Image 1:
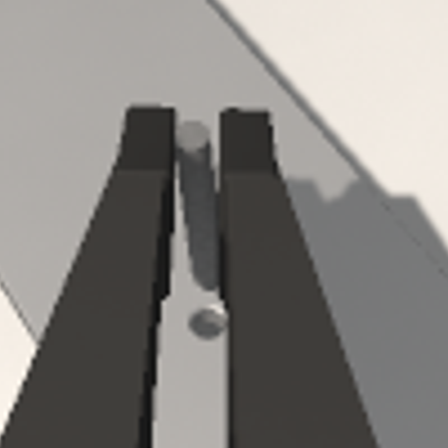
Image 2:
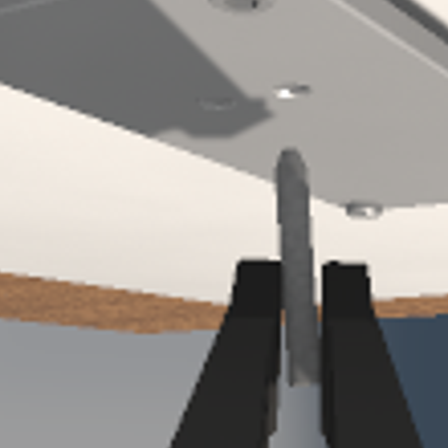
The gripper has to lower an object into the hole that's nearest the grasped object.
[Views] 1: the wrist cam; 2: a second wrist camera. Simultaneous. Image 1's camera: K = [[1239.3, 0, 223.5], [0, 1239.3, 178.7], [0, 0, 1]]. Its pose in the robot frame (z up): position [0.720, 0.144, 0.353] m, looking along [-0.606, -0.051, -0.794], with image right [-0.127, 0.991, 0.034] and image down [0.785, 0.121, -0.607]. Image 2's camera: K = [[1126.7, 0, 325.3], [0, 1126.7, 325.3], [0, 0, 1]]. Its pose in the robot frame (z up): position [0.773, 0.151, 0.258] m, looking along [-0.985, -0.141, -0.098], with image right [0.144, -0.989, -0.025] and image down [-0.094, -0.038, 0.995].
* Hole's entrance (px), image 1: (208, 322)
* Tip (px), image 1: (209, 284)
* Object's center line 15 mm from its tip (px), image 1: (200, 213)
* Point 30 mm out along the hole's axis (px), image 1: (214, 179)
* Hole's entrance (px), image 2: (291, 90)
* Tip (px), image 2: (289, 150)
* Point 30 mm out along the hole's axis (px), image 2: (284, 334)
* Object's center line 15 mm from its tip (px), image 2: (297, 271)
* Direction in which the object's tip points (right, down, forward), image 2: [-0.07, -0.99, 0.09]
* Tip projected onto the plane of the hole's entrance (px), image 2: (291, 93)
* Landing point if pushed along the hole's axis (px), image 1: (208, 315)
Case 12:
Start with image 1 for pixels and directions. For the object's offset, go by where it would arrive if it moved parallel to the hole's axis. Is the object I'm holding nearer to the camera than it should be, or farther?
It's farther than it should be.
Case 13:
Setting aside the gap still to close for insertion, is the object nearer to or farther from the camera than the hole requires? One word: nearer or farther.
farther
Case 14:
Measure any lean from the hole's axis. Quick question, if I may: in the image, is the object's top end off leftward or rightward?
It is off 5° leftward.
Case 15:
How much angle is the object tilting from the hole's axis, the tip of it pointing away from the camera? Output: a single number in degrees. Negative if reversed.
0
